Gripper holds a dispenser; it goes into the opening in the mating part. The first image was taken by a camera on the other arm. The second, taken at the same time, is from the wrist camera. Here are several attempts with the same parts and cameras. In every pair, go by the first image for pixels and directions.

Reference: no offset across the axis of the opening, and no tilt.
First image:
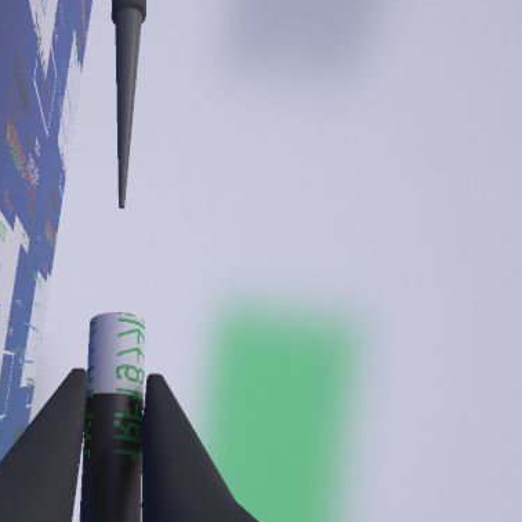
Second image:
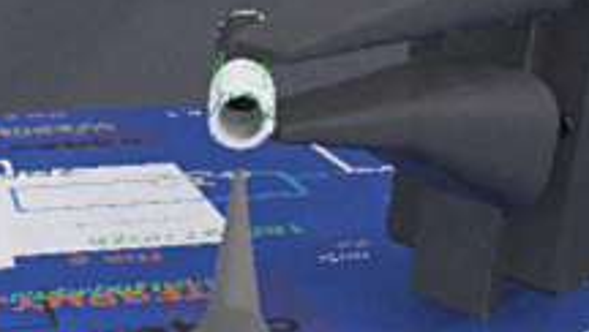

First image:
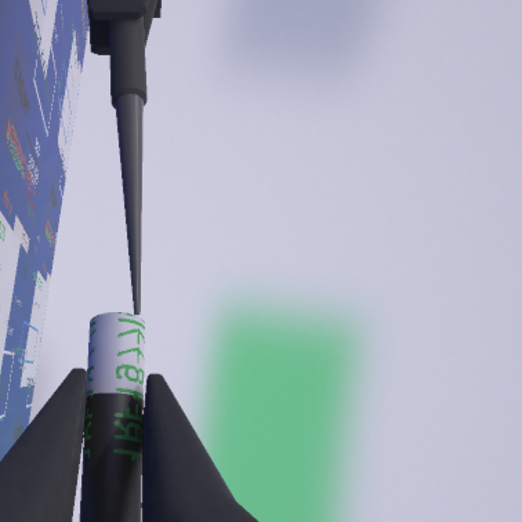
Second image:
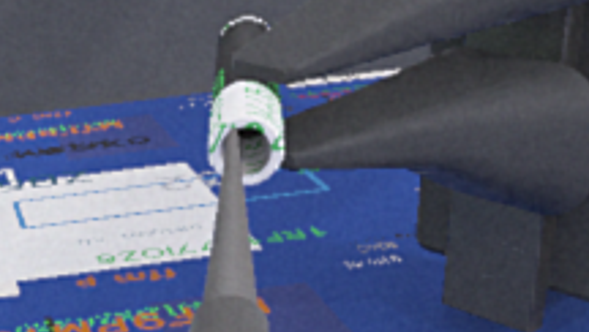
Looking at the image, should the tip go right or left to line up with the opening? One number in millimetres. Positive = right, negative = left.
-4.1
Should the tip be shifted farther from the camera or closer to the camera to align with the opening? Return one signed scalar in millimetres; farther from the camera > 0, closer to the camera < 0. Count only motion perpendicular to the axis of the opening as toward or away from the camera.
-2.0
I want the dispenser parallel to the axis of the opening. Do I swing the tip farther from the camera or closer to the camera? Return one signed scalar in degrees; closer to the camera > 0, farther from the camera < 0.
0

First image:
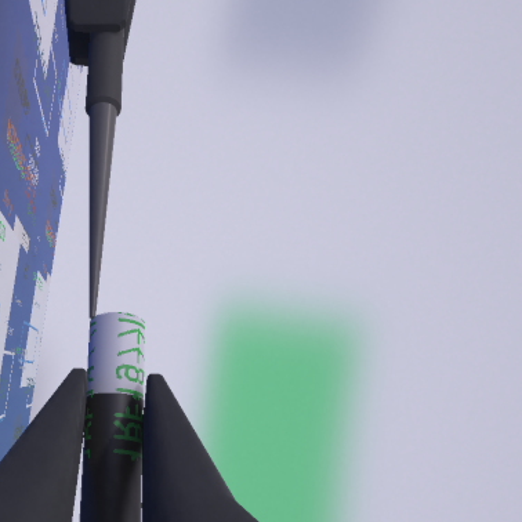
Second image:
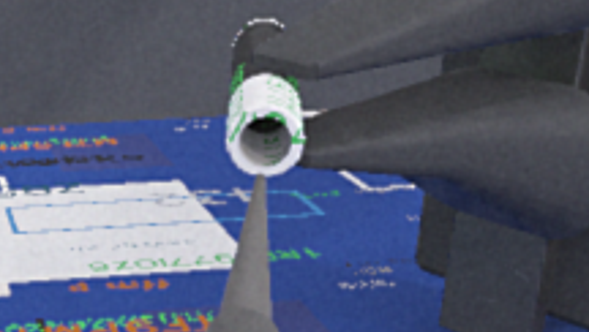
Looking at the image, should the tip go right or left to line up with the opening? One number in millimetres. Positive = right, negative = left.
+5.3
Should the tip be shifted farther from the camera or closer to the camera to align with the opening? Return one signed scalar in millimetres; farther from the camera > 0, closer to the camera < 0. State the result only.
-0.4
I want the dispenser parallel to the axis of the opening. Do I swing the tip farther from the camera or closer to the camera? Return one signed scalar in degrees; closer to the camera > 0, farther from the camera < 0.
-2

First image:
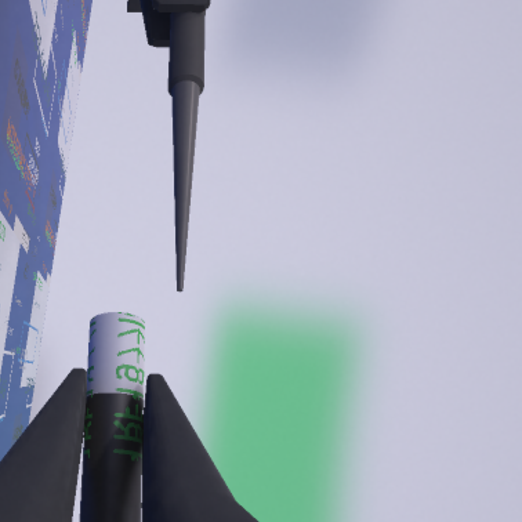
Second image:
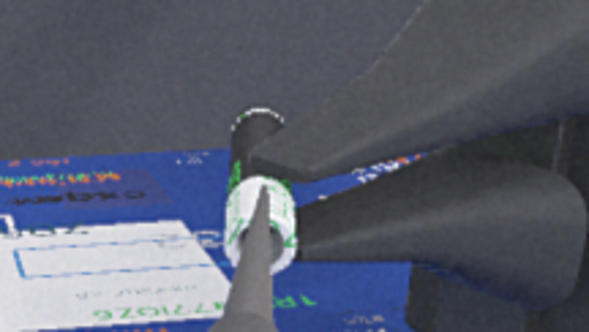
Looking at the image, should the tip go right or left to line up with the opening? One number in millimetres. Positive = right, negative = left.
-13.0
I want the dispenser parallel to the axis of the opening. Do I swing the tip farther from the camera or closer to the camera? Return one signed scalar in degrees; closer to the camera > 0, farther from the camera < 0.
-3

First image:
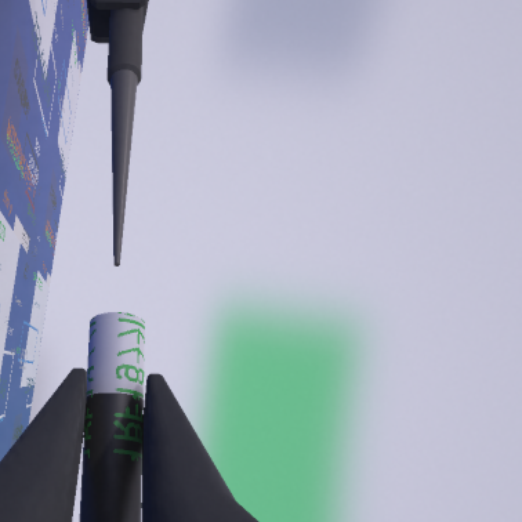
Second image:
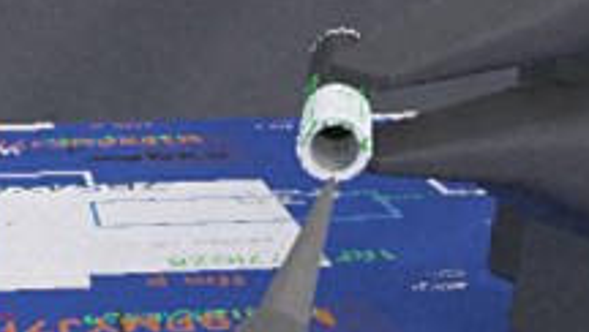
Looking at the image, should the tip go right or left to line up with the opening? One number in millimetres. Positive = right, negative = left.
+0.6
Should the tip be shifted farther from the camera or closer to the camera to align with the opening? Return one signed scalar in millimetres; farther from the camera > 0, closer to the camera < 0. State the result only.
+0.1
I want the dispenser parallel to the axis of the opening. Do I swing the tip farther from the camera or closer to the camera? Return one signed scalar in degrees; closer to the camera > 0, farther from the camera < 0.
-6
